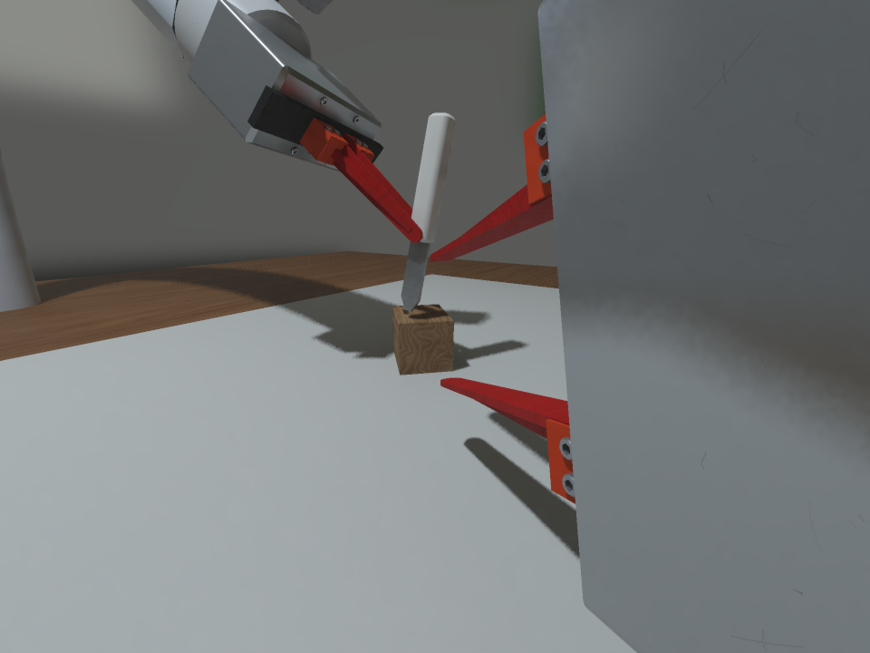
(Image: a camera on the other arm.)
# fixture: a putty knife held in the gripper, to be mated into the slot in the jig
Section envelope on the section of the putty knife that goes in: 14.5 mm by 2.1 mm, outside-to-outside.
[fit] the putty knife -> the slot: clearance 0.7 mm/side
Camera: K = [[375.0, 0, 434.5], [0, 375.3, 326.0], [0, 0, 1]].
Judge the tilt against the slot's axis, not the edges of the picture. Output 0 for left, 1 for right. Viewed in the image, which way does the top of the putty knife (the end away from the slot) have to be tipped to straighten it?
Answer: 0
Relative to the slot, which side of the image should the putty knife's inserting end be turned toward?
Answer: Right
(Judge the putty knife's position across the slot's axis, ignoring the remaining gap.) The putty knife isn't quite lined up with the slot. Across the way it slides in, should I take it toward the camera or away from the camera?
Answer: away
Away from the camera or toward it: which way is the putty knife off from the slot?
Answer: toward
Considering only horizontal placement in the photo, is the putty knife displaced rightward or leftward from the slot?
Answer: It's displaced rightward.
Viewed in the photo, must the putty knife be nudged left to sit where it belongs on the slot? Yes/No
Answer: Yes
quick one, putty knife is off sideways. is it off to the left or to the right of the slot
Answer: to the right
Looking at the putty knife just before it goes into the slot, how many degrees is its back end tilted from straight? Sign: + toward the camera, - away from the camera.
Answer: -2°
